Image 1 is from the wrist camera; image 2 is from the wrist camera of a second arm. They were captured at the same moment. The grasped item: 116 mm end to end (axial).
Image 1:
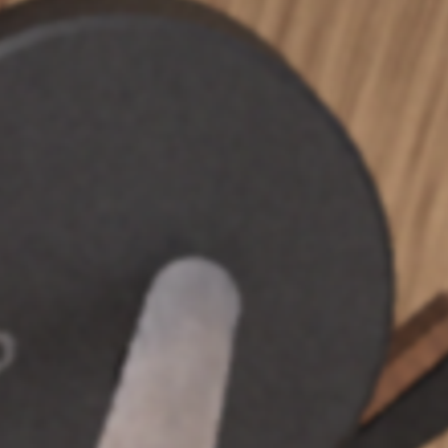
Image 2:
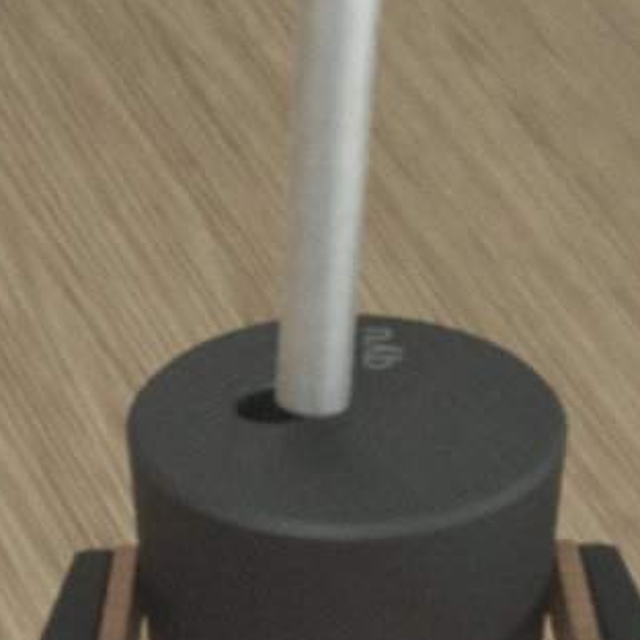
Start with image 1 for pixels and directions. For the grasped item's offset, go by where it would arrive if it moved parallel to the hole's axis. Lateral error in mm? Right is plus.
1.5 mm
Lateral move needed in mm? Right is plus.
-1.5 mm
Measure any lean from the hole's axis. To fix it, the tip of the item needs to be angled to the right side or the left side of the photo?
It needs to be angled to the left side.
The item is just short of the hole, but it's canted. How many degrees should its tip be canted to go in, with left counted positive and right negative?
+7°
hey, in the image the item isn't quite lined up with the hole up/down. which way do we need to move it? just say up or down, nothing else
down
